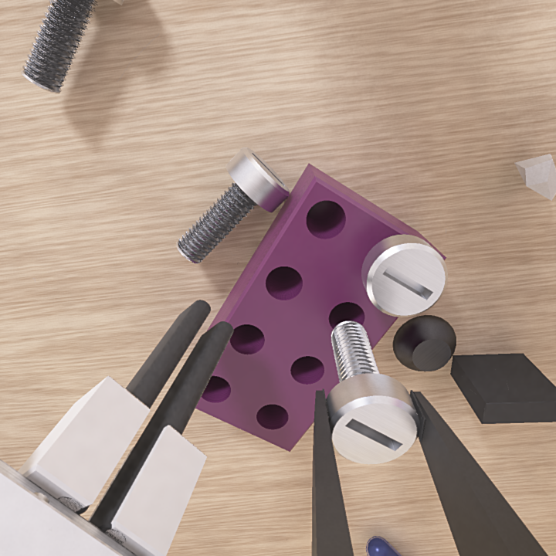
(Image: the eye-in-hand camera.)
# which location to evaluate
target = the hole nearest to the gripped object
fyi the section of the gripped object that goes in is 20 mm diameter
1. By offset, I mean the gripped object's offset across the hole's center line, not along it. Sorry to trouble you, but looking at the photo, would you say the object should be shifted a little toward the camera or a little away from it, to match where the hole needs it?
toward

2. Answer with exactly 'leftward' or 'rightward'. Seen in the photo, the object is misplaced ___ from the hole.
leftward

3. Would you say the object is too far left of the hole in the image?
Yes

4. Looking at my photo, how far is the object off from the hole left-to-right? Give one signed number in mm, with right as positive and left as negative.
-2 mm

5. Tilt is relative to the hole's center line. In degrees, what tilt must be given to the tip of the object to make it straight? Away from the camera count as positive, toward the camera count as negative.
+3°

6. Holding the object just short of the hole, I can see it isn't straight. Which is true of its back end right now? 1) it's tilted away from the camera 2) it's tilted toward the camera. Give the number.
1
